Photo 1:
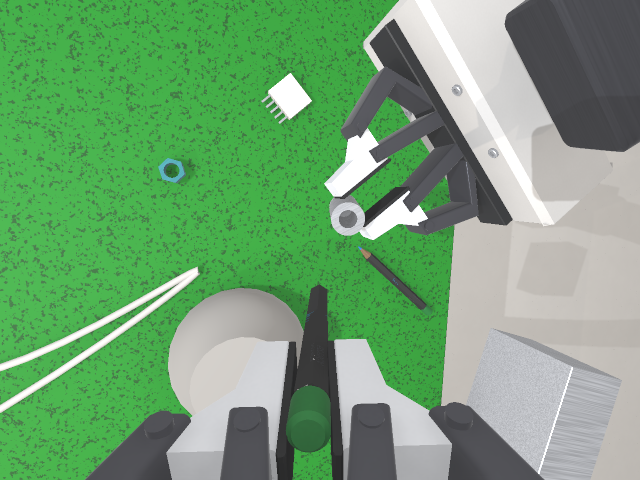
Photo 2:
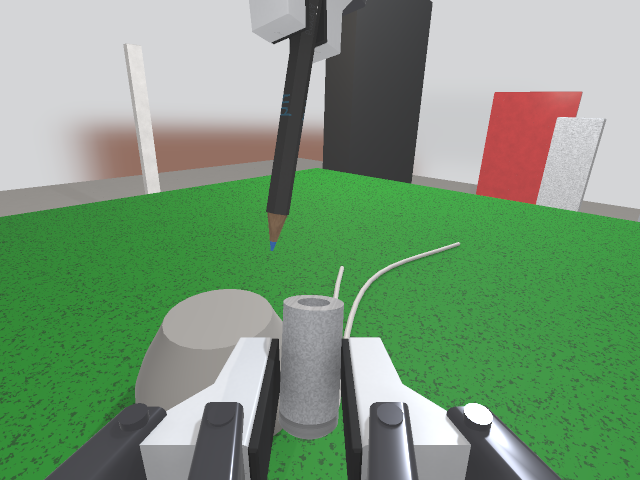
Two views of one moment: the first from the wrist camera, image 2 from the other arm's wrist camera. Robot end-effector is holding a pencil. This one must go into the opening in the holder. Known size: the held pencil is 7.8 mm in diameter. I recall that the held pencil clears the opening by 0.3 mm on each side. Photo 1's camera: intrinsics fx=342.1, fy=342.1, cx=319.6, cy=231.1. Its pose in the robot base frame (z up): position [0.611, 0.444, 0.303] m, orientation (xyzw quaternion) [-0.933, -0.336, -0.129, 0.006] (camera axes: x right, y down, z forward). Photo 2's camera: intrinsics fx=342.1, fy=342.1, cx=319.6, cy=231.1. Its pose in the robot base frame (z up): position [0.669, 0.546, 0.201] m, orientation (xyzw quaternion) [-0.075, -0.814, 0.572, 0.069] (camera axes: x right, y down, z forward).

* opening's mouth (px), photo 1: [348, 219]
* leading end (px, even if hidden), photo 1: [319, 285]
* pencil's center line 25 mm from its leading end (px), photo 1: [318, 303]
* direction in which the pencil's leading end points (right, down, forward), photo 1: [0.02, -0.11, 0.99]
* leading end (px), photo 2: [271, 250]
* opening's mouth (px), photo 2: [313, 302]
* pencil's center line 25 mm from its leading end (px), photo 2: [283, 175]
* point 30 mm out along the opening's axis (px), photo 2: [319, 184]
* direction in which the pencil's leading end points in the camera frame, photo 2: [-0.16, 0.98, 0.11]
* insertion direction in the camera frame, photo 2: [-0.05, 1.00, 0.05]
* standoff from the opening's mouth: 9.7 mm
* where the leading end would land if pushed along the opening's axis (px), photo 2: [270, 279]
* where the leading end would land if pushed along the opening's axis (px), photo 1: [319, 277]
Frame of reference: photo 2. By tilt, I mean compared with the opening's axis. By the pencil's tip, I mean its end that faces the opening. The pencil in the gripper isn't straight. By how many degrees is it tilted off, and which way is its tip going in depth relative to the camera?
4°, tip away from the camera
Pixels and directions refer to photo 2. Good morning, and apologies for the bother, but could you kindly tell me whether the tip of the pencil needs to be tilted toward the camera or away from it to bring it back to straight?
Toward
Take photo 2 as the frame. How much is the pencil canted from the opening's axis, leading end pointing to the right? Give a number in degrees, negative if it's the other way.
-6
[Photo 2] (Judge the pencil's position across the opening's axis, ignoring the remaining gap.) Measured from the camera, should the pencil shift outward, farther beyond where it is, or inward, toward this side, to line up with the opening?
Inward
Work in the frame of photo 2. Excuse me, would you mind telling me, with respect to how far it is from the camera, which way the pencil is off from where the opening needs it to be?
Too far from the camera
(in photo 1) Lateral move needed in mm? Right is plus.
16.8 mm
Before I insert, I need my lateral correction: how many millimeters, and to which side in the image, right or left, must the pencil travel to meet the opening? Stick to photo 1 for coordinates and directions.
16.8 mm, right
